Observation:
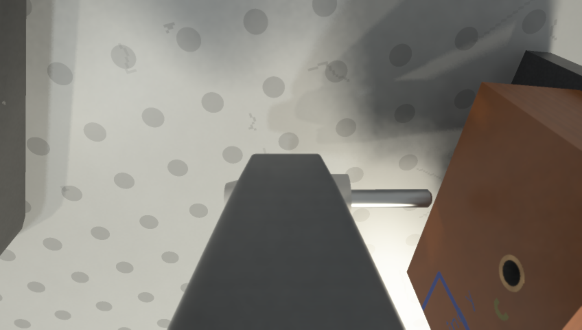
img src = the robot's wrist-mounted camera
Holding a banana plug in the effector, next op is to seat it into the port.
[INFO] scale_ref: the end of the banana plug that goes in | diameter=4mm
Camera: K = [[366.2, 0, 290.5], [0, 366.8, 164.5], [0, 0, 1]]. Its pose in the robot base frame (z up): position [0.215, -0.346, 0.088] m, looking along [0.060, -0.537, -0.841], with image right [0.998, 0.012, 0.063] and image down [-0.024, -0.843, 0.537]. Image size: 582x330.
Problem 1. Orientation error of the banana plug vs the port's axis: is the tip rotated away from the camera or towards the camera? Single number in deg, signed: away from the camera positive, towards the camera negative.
-6
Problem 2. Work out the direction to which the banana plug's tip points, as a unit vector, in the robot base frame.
[1.00, 0.01, 0.05]
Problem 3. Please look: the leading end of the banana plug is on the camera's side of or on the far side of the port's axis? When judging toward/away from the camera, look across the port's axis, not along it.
far side
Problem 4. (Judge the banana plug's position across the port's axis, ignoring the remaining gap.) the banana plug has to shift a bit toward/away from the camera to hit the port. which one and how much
toward, 16.7 mm
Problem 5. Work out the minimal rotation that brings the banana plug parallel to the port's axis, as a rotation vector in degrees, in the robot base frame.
[0, 3, -6]
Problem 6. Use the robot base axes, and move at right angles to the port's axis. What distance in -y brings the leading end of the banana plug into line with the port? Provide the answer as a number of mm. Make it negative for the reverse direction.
-1.0
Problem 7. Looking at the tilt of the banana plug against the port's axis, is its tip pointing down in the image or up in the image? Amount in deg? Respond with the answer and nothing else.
2° up
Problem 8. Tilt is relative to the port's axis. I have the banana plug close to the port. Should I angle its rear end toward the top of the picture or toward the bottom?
Top
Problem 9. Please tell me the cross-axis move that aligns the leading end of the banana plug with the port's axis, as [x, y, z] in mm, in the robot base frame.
[0.1, 1.0, 21.4]
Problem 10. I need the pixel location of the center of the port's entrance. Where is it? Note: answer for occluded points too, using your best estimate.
(511, 273)
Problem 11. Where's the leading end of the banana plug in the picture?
(429, 198)
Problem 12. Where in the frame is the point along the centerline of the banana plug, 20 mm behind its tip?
(338, 198)
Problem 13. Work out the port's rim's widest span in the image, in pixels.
27
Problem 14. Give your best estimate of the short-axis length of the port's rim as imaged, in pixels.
17
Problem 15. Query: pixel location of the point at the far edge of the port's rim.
(502, 271)
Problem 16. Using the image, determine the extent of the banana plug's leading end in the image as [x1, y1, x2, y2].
[427, 191, 432, 204]
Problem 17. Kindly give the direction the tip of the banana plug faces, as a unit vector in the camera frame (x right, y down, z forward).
[1.00, 0.00, 0.01]
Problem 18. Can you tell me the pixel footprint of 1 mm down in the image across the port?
6.2
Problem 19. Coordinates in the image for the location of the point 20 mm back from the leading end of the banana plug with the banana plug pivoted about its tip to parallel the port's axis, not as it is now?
(339, 193)
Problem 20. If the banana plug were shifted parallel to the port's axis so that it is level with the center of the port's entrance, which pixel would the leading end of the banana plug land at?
(453, 199)
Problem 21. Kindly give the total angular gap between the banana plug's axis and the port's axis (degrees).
6
